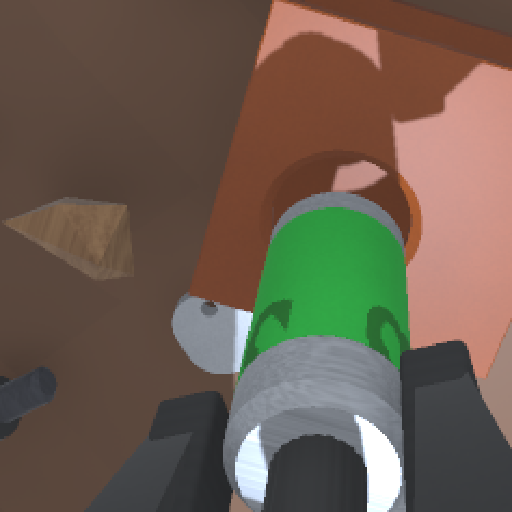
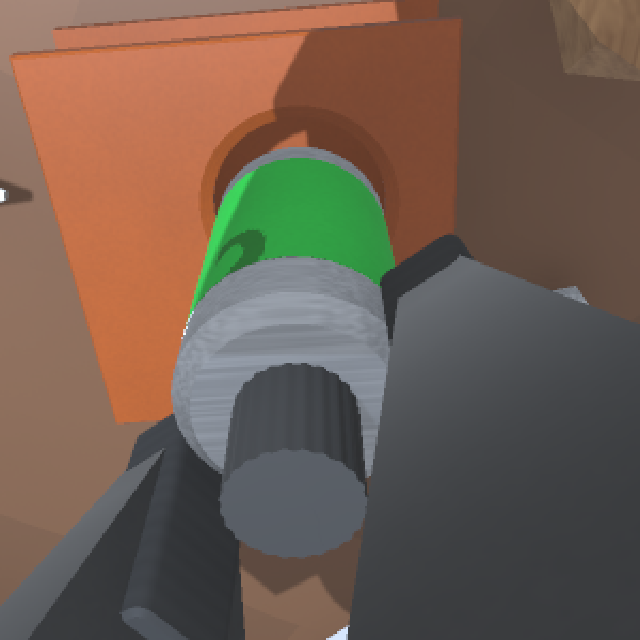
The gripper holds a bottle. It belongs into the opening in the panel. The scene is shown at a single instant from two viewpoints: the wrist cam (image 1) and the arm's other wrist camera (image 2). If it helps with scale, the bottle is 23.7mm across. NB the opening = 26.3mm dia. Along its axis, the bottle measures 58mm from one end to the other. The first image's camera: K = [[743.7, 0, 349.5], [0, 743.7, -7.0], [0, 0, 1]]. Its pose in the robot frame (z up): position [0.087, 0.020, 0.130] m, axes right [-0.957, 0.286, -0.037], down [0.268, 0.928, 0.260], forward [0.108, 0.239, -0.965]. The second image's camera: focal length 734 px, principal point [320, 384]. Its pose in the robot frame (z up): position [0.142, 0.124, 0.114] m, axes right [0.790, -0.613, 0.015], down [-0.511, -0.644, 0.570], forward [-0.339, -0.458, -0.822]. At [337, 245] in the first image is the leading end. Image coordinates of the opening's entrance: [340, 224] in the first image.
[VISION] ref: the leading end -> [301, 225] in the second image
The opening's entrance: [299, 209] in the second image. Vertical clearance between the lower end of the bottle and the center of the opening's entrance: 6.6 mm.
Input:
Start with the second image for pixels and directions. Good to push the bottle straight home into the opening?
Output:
Yes. It's lined up and straight, so guide it straight in.
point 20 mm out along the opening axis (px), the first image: [334, 294]
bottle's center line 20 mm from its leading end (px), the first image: [330, 323]
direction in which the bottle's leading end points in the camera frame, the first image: [0.03, -0.27, 0.96]
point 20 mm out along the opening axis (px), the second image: [298, 267]
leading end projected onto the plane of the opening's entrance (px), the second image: [301, 208]
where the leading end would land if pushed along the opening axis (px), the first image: [339, 224]
